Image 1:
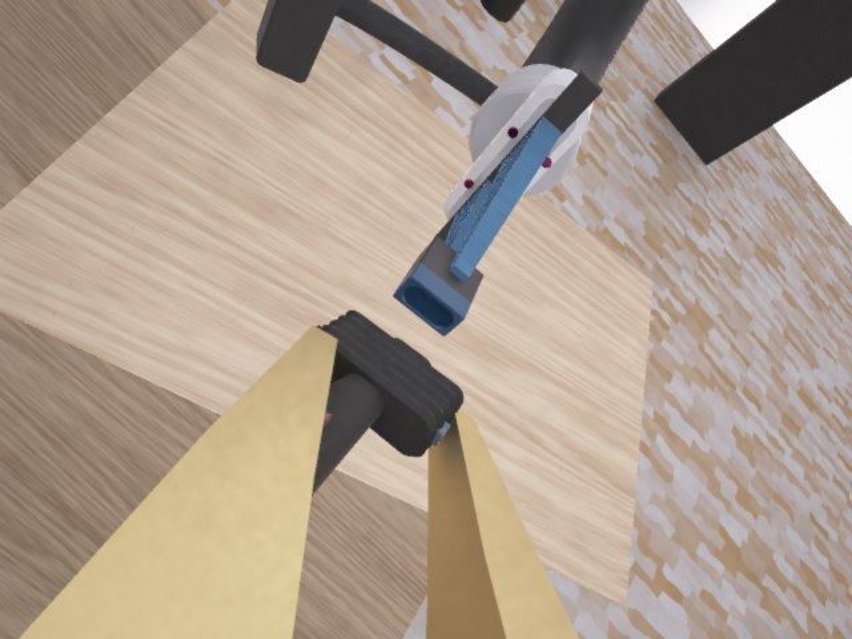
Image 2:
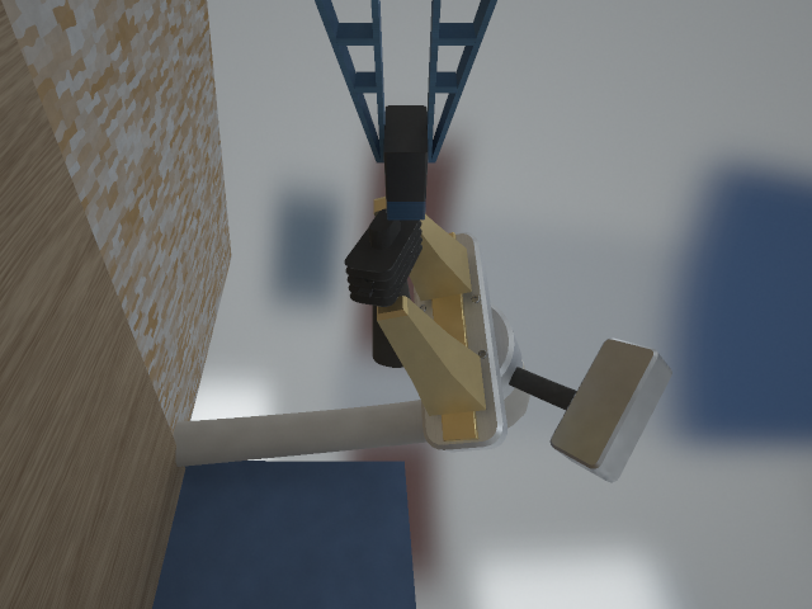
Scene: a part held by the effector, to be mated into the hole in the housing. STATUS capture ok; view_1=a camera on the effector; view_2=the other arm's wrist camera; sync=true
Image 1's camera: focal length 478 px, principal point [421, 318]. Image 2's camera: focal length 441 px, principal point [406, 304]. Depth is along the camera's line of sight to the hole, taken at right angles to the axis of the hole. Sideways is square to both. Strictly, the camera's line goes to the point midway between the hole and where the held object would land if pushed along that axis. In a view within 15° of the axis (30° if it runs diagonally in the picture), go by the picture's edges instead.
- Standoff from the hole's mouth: 14.3 mm
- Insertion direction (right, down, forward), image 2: [0.00, -0.56, -0.83]
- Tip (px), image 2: [384, 219]
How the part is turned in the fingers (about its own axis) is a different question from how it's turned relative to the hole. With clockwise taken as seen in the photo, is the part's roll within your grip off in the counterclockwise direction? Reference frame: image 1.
Yes
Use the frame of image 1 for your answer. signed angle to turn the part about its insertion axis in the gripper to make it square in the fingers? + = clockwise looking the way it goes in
+19.3°
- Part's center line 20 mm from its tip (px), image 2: [388, 264]
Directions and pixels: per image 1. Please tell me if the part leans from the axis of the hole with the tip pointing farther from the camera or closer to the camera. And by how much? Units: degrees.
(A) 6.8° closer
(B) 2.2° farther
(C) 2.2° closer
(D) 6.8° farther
D
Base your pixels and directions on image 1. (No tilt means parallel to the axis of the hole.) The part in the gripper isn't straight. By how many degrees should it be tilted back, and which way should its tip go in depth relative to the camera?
6.8°, tip toward the camera
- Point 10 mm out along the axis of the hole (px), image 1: [417, 327]
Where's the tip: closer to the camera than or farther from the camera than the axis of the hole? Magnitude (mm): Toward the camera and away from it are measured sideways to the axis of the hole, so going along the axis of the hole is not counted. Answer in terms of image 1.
8.7 mm farther
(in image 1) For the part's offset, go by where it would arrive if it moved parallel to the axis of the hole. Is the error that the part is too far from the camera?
Yes
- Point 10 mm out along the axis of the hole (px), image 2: [405, 219]
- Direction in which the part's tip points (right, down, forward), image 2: [-0.05, -0.77, -0.64]
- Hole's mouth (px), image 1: [427, 307]
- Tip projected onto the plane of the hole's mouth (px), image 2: [382, 188]
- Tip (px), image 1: [409, 357]
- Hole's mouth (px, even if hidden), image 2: [405, 197]
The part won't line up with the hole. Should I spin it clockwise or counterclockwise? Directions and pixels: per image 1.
Spin it 16.9° clockwise.
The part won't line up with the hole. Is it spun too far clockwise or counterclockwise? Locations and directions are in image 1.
It's spun 16.9° too far counterclockwise.
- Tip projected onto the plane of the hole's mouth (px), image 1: [424, 328]
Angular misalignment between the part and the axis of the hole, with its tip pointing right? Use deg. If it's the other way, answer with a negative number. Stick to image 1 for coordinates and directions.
15.3
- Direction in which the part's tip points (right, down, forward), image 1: [0.51, -0.38, 0.77]
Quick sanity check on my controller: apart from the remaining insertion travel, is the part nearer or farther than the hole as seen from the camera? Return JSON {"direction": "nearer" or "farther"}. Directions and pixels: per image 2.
{"direction": "farther"}
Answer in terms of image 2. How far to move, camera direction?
4.6 mm toward the camera.
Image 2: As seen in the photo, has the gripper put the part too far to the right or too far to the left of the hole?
It has put it too far to the left.
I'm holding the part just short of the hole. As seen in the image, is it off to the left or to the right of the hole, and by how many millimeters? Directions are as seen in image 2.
To the left, 7.8 mm
